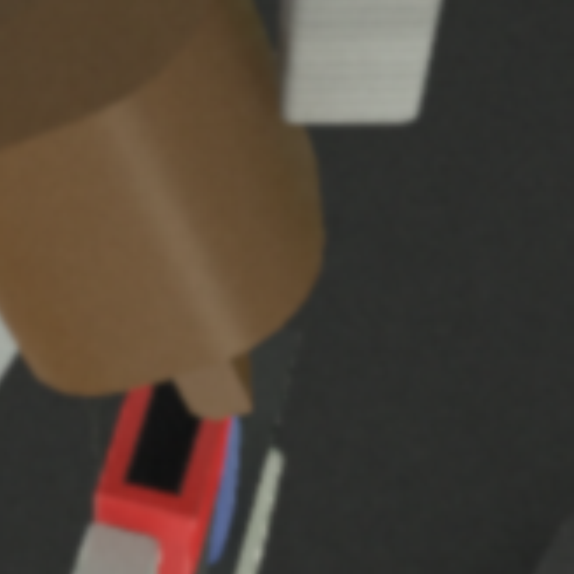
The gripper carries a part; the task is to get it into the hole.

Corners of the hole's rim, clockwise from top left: (159, 375), (209, 387), (178, 494), (125, 481)
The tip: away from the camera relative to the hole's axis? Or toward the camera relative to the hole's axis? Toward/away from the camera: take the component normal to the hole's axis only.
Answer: Toward
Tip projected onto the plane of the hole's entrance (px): (222, 446)
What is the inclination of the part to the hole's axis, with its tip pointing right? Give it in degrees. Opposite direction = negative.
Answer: +24
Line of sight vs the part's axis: 45°
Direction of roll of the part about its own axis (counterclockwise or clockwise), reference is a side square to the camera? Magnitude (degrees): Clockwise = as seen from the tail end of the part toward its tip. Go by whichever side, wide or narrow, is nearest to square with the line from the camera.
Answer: 18° clockwise
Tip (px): (232, 380)
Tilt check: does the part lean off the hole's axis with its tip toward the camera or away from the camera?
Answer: Toward
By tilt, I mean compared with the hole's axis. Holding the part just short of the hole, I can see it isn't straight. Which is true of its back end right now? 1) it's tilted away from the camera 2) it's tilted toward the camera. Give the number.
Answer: 1
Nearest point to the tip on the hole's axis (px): (173, 366)
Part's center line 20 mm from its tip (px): (153, 225)
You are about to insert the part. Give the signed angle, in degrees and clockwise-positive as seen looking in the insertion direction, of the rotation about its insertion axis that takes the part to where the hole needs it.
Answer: +17°
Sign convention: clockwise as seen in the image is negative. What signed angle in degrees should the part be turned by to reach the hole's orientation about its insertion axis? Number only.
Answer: -17
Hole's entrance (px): (168, 433)
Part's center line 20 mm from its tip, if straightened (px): (253, 238)
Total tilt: 25°
